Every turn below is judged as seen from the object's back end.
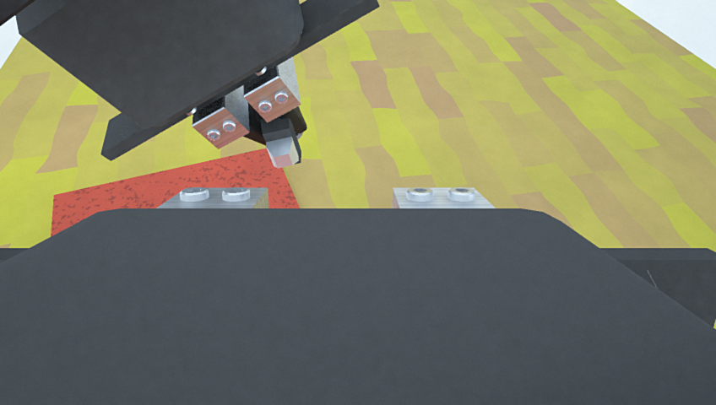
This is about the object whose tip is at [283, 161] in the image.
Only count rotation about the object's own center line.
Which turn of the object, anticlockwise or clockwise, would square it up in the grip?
clockwise
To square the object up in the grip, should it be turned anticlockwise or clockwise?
clockwise
